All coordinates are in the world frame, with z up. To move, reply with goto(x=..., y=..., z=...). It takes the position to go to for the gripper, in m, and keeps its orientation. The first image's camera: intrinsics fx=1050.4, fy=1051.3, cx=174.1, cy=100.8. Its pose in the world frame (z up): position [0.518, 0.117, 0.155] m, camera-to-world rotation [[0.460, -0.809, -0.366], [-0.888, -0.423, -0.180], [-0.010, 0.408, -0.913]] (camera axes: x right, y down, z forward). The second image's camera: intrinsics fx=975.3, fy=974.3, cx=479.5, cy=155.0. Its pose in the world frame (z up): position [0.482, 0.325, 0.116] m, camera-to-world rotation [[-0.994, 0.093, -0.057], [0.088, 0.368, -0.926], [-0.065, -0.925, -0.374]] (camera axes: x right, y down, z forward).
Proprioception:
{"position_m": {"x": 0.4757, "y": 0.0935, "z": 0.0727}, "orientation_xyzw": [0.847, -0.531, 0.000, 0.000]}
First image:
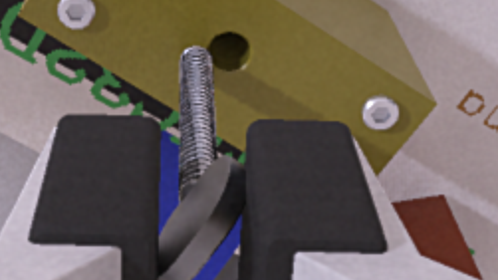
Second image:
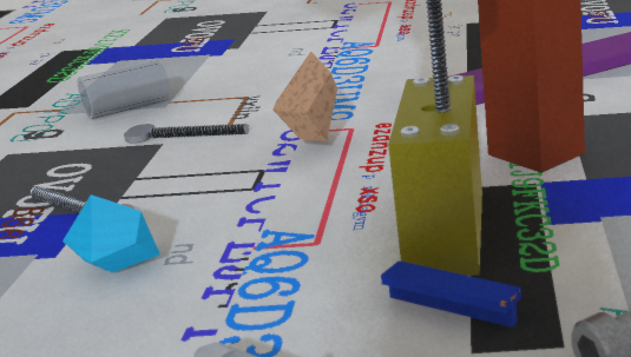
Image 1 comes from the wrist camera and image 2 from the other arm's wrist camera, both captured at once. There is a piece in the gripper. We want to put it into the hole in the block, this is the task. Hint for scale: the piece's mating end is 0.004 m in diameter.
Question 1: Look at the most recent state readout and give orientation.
[0.847, -0.531, 0.000, 0.000]
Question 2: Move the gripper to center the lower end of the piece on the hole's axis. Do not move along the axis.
goto(x=0.4784, y=0.0903, z=0.0727)
